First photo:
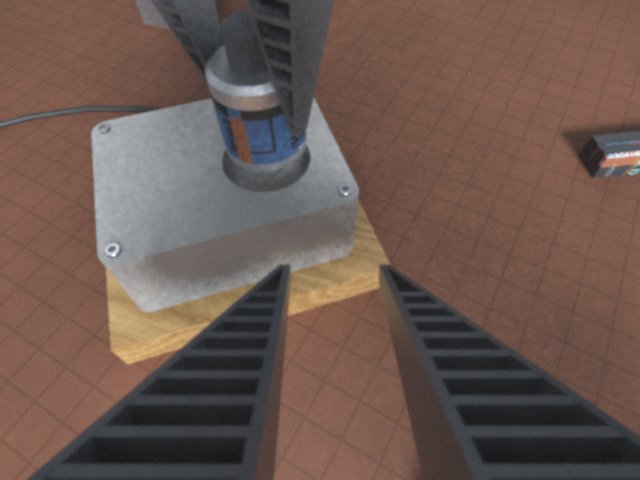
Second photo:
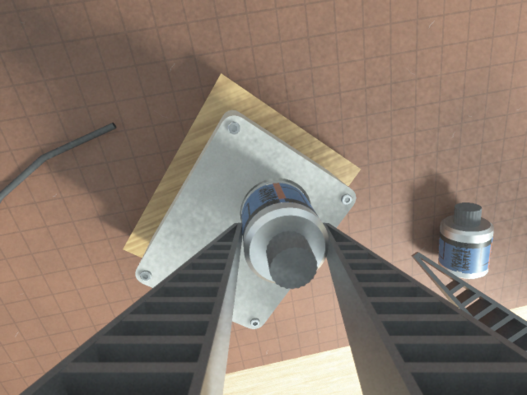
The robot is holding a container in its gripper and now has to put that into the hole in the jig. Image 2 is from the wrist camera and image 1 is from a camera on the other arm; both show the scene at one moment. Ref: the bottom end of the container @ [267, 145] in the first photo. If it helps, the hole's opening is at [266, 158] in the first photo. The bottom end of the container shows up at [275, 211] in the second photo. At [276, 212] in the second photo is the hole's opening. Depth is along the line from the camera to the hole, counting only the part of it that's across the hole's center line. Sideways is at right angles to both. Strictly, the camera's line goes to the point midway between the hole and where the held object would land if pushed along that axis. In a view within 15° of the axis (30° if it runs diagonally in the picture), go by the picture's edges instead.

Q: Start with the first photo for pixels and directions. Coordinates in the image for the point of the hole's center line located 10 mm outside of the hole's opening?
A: [263, 139]

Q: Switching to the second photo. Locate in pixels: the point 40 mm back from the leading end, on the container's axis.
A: [288, 253]

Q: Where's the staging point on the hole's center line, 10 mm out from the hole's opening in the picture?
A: [279, 220]

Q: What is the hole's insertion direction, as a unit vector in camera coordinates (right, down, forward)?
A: [-0.12, -0.35, 0.93]

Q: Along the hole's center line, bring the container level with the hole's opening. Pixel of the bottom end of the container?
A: [273, 208]

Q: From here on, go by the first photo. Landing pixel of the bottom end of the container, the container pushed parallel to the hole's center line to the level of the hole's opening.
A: [268, 153]

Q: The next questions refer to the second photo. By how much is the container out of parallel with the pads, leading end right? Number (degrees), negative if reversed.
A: -6

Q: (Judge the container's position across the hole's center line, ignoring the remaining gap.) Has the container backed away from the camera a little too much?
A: No

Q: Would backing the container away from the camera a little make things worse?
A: No
